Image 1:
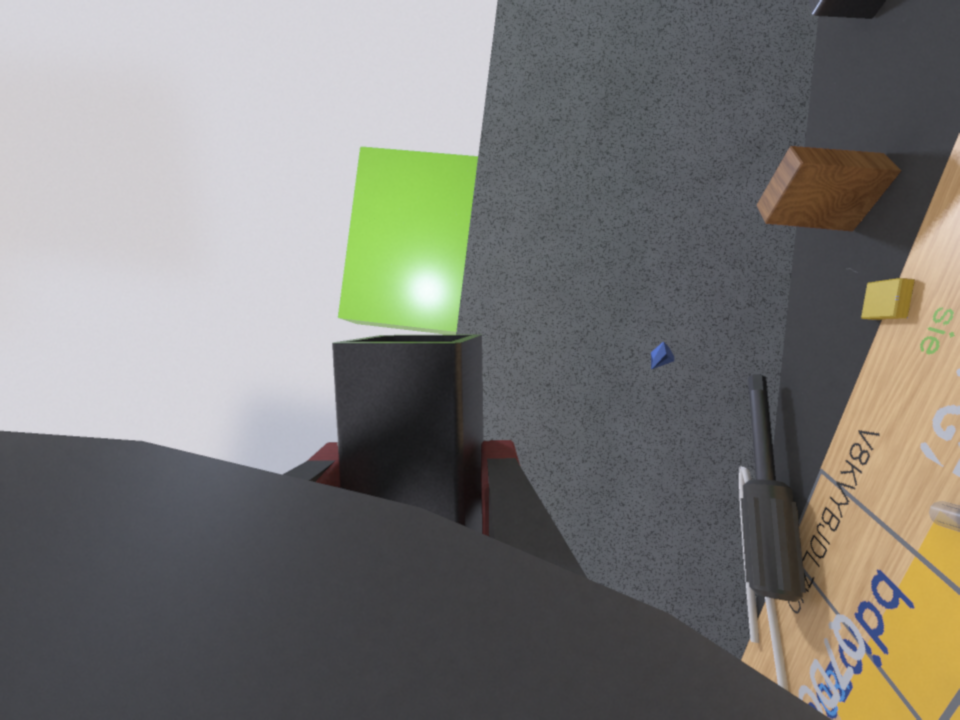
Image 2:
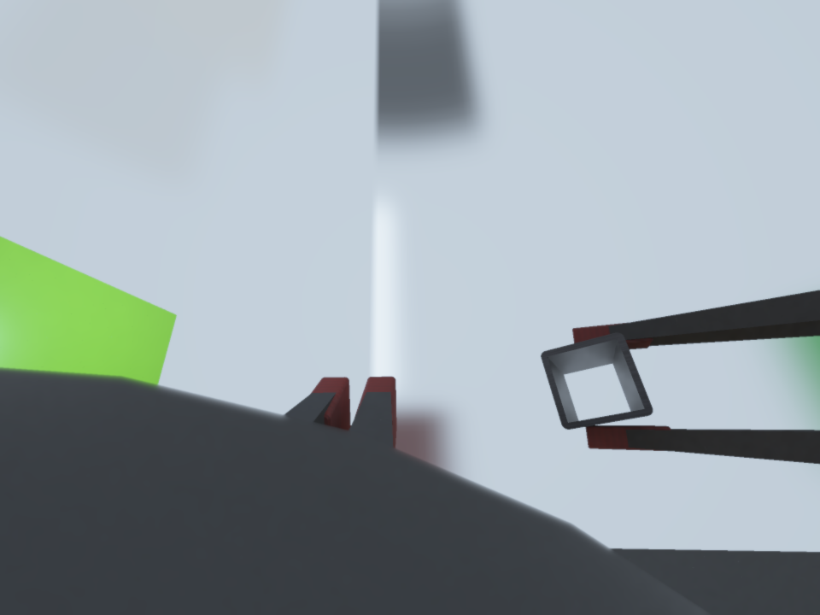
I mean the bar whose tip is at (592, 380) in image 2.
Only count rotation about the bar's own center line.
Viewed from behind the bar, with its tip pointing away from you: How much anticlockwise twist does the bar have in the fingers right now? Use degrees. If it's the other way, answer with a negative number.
-10.4
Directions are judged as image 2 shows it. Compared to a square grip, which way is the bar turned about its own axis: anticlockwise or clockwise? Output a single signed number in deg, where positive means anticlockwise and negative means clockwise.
10.4
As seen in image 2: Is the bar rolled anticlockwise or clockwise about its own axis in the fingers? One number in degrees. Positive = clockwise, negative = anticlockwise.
-10.4
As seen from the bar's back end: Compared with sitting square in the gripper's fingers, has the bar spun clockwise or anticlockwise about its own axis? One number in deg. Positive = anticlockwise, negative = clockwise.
-10.4
